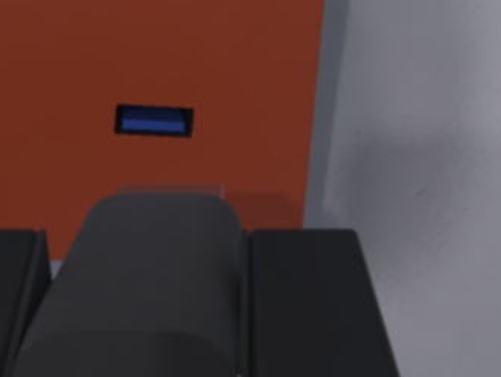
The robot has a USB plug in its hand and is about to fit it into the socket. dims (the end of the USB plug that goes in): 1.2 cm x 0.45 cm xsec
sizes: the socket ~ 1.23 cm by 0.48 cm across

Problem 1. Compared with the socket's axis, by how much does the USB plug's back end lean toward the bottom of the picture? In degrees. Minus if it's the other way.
-1
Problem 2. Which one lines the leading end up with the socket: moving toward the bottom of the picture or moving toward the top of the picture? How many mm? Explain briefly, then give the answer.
Leading end at x=171, y=202, socket at x=154, y=121
Gap along the axis ≈ 41.6 mm
Pushed straight in, it lands at x=149, y=114
Its miss has a component of 6.8 px toward the top of the picture
Scale that way ≈ 6.33 px/mm
Offset = 6.8 / 6.33 = 1.1 mm
=> Down, 1.1 mm
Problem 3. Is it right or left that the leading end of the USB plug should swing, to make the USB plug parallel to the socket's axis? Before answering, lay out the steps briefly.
Leading end at x=171, y=202
30 mm back along its center line: x=143, y=315
If it were straight, that would be at x=200, y=319
The difference has a component of 56.6 px left
At about 11.86 px/mm, that's 56.6 / 11.86 = 4.8 mm
Its back end leans asin(4.8 / 30) = 9° that way, so its leading end points right
=> Left
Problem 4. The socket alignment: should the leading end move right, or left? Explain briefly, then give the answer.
Leading end at x=171, y=202, socket at x=154, y=121
Gap along the axis ≈ 41.6 mm
Pushed straight in, it lands at x=149, y=114
Its miss has a component of 4.4 px left
Scale that way ≈ 6.41 px/mm
Offset = 4.4 / 6.41 = 0.7 mm
=> Right
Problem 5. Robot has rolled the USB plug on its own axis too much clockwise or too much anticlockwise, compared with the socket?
anticlockwise
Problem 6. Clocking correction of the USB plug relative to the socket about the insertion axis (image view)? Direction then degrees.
CW 5 deg
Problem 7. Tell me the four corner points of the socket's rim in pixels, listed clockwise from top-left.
x=116, y=103, x=194, y=107, x=191, y=138, x=113, y=134
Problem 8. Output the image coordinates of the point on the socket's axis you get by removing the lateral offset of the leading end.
x=177, y=211
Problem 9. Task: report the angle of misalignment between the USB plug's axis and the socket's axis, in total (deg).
9 degrees
